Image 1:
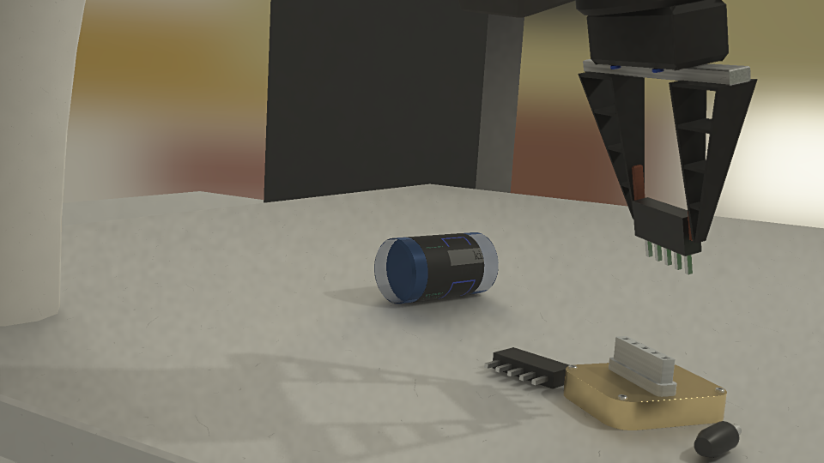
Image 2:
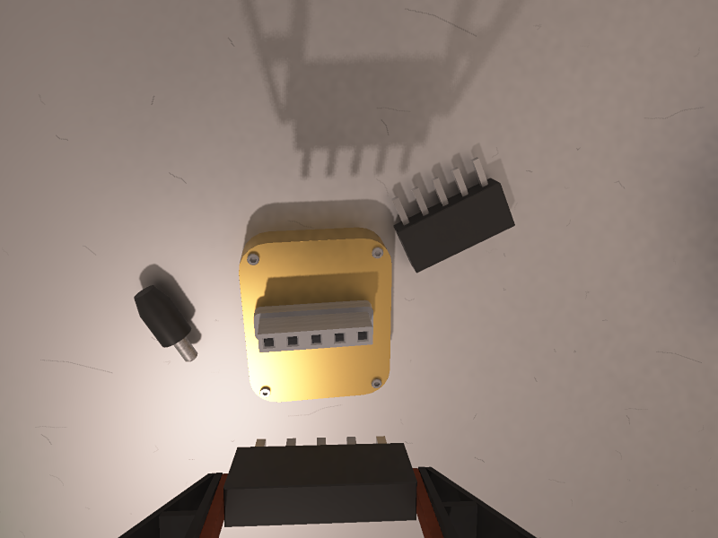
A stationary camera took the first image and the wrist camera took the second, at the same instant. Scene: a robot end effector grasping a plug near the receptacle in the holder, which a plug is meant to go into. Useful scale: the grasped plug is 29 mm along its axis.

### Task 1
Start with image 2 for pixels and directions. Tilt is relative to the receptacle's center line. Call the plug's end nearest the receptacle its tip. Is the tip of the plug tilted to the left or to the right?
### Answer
The tip is tilted to the right.
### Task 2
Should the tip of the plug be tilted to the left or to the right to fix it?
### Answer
The tip should be tilted to the left.
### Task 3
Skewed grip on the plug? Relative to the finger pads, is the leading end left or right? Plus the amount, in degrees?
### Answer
0.0°
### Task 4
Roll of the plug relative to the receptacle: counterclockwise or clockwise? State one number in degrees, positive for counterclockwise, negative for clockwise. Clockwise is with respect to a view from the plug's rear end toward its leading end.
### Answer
-2.3
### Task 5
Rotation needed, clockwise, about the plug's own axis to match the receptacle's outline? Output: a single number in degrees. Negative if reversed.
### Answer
-2.3
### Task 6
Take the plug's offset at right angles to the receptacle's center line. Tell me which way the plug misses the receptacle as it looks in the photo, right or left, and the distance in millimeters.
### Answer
Left, 1.7 millimeters
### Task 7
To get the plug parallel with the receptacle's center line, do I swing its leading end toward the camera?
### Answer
yes
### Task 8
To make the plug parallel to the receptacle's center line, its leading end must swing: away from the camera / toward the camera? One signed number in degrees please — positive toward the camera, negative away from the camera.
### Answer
14.6
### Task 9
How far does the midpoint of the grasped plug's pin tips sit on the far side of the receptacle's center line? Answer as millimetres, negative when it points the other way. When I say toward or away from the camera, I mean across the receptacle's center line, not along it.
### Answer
7.8
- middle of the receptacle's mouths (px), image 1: (644, 347)
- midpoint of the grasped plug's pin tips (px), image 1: (668, 264)
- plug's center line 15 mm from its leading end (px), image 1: (666, 235)
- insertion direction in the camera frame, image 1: [-0.06, 0.99, 0.15]
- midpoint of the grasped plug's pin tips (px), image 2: (321, 441)
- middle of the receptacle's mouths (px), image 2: (316, 339)
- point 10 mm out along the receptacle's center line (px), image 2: (318, 354)
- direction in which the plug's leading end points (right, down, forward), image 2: [-0.07, -0.13, 0.99]
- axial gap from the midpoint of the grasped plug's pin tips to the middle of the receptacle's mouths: 41.7 mm
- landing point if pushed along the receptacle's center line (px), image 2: (313, 359)
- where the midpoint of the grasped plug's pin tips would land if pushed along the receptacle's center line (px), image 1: (659, 347)
